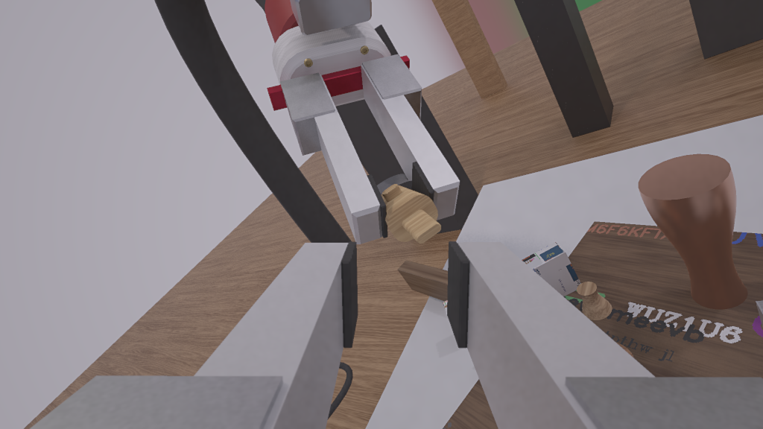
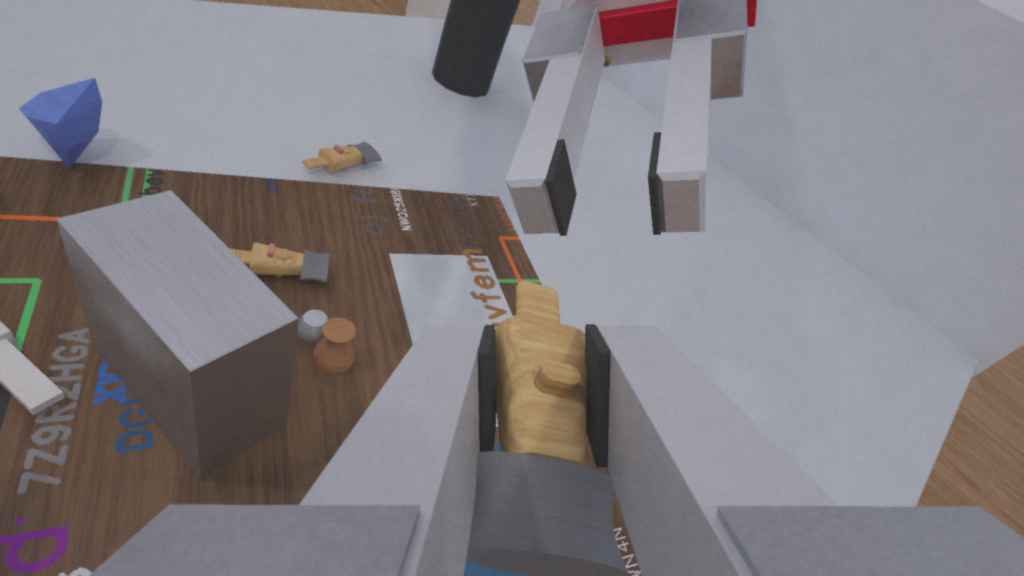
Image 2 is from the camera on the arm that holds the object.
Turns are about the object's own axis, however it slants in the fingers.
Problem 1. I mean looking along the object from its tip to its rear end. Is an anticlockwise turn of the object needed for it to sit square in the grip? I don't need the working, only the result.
no

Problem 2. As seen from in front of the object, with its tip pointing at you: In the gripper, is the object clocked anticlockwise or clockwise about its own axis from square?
anticlockwise

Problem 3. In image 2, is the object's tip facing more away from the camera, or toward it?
away
